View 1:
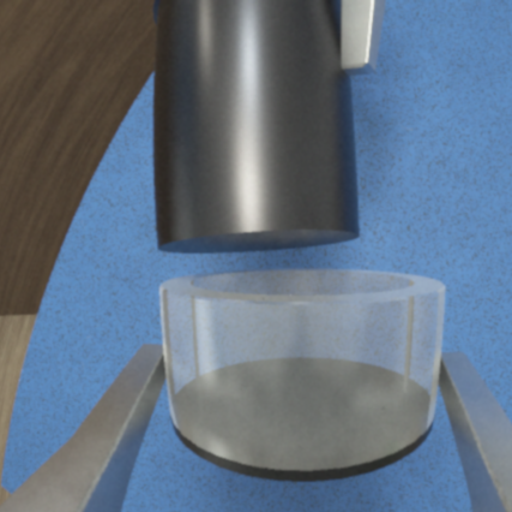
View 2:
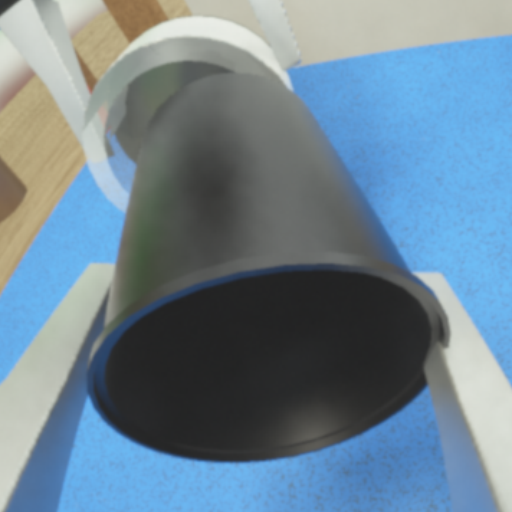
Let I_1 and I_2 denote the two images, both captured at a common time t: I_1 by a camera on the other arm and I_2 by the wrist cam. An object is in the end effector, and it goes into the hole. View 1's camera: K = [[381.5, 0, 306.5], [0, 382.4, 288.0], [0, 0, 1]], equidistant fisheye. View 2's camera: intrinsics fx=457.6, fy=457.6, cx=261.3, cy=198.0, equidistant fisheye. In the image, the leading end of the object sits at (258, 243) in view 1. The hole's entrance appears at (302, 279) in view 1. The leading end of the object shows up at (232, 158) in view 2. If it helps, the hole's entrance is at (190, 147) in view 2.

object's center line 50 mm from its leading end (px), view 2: (256, 295)
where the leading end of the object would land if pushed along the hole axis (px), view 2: (232, 145)
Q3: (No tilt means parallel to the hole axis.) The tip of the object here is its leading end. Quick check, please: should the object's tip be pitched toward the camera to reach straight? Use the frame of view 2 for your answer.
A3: No
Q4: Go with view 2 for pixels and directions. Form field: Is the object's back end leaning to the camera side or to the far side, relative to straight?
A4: The back end leans 2.3° to the far side.
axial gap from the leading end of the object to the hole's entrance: 0.0083 m
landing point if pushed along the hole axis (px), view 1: (258, 276)
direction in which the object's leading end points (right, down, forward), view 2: [-0.14, -0.58, 0.80]
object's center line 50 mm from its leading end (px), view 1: (251, 67)
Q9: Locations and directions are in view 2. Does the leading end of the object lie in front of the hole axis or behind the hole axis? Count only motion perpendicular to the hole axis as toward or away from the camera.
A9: in front
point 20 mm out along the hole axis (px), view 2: (183, 182)
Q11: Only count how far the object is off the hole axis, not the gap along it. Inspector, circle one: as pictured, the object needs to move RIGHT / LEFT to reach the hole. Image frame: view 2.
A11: Left
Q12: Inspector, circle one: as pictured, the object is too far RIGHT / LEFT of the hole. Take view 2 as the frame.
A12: Right
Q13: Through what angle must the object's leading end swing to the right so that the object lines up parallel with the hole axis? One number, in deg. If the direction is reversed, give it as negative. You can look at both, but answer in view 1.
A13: -3.4
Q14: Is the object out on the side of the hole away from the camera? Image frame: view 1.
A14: Yes
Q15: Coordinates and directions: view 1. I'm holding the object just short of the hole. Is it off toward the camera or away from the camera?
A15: It's off away from the camera.
